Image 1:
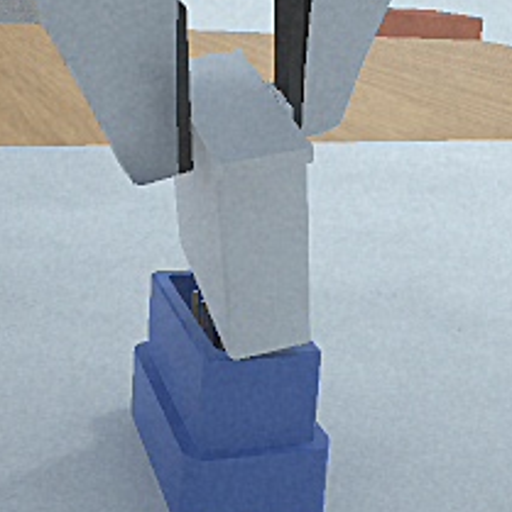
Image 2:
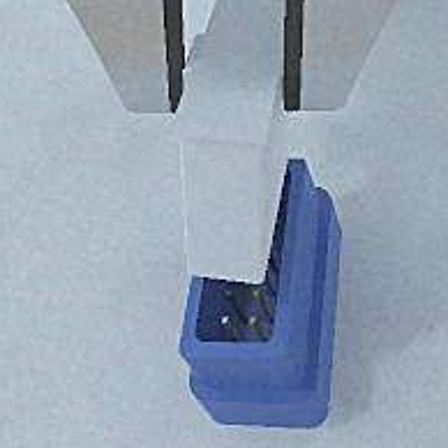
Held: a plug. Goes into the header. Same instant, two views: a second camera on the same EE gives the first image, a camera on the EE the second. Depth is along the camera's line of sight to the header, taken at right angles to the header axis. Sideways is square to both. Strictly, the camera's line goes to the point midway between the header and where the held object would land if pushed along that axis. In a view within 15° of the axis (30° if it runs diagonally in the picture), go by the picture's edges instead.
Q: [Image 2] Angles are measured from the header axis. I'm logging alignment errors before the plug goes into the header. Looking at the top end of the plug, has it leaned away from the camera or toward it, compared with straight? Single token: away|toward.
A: away
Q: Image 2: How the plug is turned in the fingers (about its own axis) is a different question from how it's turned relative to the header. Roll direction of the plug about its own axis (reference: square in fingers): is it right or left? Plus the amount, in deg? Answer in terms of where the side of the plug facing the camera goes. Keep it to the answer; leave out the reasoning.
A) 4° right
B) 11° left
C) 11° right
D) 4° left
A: B
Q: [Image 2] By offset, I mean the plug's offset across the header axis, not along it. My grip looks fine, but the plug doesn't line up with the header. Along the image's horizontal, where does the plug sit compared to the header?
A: To the right of it.
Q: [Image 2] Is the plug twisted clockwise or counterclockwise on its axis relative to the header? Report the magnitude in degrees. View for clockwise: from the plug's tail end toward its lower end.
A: 0°
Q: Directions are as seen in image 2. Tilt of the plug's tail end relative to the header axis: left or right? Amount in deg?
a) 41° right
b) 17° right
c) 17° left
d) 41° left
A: b
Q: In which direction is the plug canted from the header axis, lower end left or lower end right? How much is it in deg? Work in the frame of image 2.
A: Left, 17°
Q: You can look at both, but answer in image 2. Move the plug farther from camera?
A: No
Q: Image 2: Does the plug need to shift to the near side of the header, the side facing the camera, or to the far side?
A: near
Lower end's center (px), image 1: (240, 287)
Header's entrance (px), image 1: (228, 307)
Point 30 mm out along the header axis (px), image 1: (243, 100)
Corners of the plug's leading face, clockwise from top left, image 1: (178, 240), (248, 225), (313, 342), (230, 363)
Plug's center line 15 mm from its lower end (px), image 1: (234, 194)
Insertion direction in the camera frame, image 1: [-0.07, 0.99, 0.16]
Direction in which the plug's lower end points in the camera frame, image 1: [0.04, 0.89, 0.45]
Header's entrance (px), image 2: (245, 249)
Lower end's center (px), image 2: (241, 208)
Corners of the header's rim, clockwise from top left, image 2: (222, 169), (292, 167), (272, 343), (193, 341)
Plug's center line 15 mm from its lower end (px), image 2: (241, 133)
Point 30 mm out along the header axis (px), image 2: (189, 138)
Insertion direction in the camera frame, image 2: [0.23, 0.63, 0.74]
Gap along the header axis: 4.6 mm
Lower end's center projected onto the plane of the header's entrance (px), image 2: (249, 223)
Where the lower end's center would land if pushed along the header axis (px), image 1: (238, 319)
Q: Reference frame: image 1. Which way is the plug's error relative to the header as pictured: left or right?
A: Right
